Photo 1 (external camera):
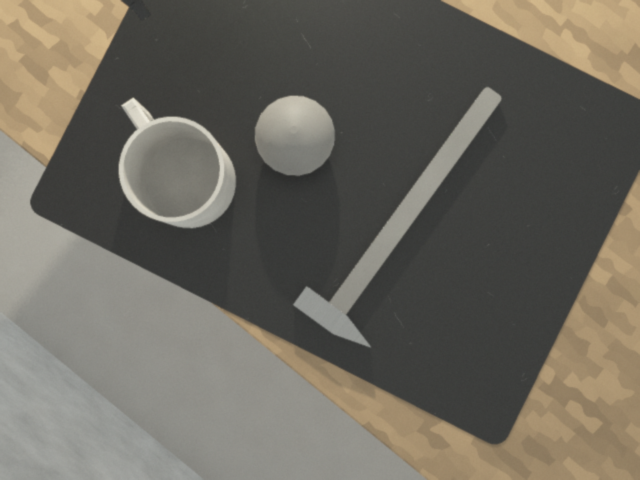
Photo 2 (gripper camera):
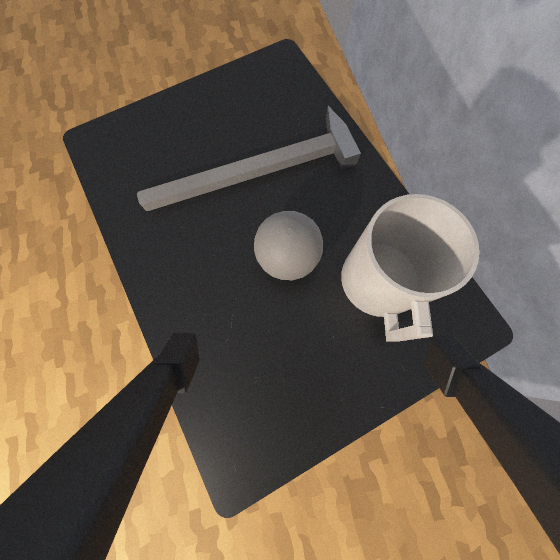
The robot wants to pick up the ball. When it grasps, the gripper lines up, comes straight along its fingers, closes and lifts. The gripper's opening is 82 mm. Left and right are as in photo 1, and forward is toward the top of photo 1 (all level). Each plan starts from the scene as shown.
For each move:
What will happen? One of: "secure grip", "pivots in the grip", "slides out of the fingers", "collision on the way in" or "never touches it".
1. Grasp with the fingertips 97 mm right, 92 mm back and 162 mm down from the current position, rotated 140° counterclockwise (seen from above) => collision on the way in
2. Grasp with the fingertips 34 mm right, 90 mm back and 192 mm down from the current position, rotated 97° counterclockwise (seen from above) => collision on the way in
